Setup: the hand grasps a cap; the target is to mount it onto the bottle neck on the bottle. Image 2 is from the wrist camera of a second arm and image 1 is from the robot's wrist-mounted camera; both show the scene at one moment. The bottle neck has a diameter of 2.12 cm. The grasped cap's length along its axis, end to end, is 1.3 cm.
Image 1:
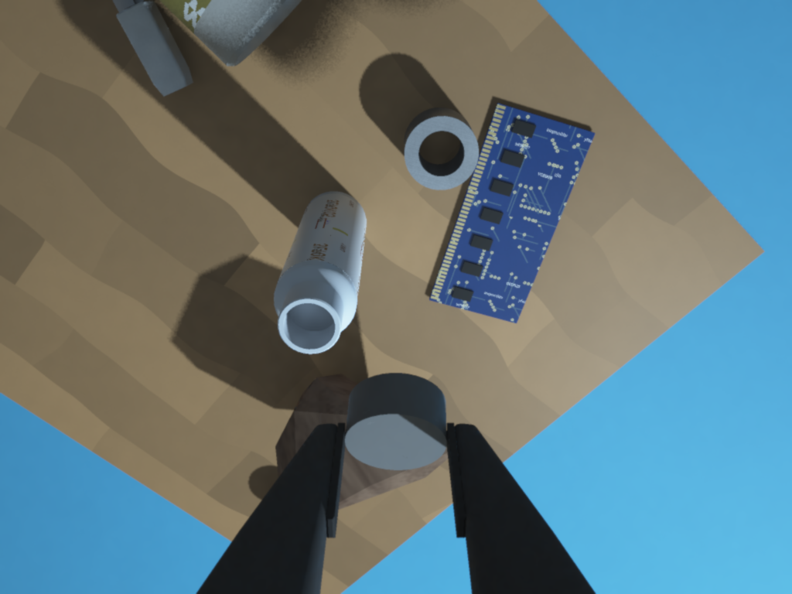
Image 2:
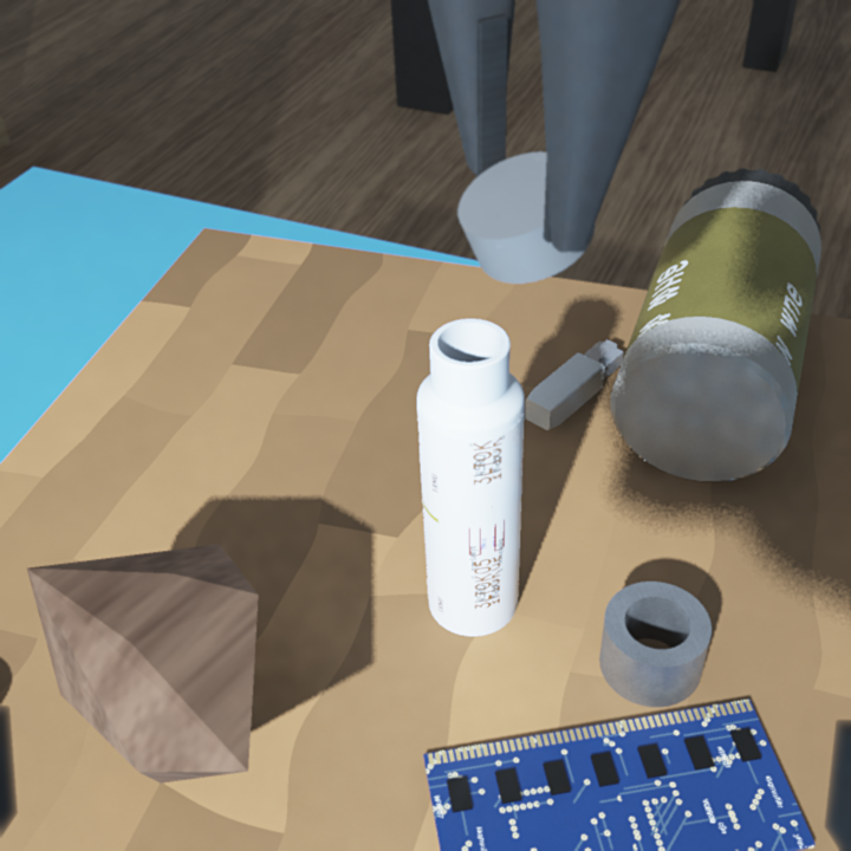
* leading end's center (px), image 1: (397, 402)
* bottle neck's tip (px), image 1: (309, 326)
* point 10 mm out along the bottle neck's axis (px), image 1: (305, 341)
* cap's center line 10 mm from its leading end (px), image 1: (396, 433)
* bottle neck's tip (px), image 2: (469, 342)
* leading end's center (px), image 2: (535, 240)
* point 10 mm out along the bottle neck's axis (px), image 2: (469, 311)
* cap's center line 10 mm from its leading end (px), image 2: (521, 205)
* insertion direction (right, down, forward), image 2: [0.03, 0.74, 0.67]
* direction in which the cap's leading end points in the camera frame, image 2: [0.36, 0.60, 0.71]
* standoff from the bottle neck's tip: 46.9 mm
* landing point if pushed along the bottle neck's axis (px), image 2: (529, 404)
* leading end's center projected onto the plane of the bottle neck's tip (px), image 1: (397, 322)

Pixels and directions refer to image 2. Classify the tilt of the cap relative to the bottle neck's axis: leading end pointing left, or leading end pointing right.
right

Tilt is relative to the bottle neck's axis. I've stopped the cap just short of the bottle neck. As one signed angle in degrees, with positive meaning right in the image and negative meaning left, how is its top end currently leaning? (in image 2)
-19°

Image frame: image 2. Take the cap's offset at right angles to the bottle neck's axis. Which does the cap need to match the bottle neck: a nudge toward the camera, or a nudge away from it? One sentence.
It needs a nudge away from the camera.

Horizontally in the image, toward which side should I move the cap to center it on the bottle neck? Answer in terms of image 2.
The left.

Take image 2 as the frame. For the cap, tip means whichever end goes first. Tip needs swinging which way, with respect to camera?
Toward the camera.
